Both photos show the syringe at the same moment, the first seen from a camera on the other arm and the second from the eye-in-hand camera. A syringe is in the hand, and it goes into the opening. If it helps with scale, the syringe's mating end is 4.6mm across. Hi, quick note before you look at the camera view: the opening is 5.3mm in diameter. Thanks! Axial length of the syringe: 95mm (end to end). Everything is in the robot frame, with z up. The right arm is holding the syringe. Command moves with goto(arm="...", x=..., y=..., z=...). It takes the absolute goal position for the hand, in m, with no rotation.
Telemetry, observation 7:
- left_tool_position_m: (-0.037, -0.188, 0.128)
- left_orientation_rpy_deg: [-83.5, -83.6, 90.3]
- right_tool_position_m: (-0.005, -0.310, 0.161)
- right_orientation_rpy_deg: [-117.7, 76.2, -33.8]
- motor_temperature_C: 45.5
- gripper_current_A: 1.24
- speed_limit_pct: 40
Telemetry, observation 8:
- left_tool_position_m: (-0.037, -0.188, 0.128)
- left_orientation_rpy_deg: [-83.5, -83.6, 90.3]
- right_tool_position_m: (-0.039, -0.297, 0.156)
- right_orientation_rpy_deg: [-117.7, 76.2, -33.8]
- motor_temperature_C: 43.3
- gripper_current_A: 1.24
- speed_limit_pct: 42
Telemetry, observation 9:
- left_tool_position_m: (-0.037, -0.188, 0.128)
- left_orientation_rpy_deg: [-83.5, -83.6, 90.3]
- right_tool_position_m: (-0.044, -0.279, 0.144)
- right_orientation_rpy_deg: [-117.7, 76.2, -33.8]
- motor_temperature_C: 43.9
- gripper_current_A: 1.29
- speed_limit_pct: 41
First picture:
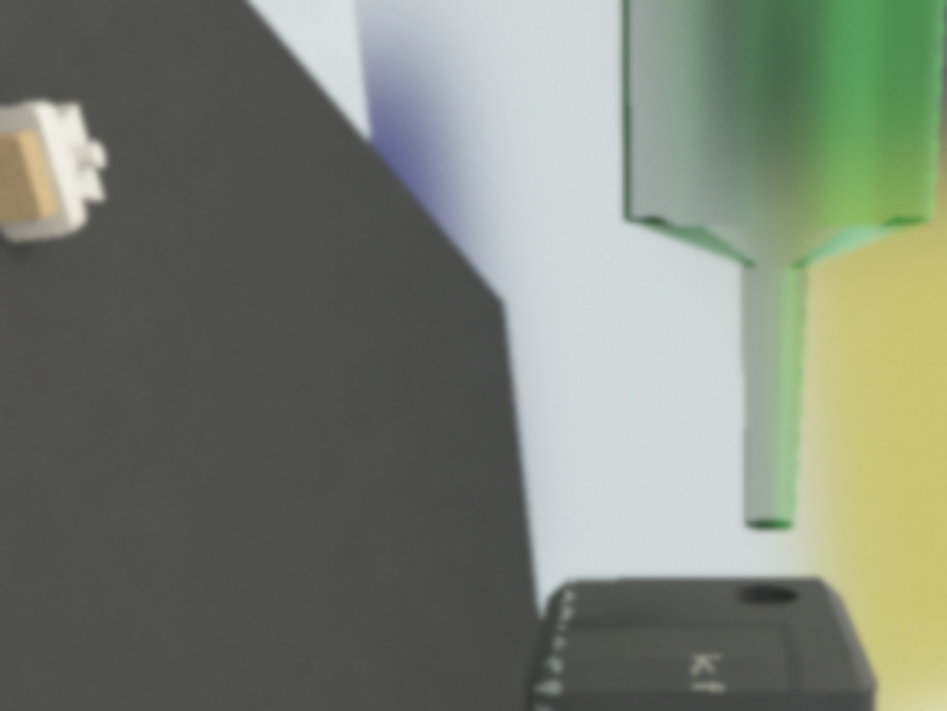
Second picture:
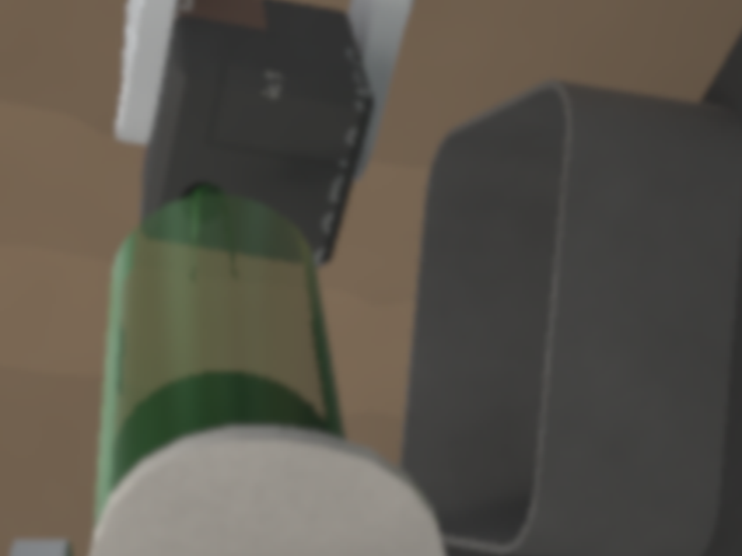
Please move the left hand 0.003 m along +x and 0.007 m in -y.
goto(arm="left", x=-0.034, y=-0.195, z=0.128)

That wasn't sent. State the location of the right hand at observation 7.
(-0.005, -0.310, 0.161)
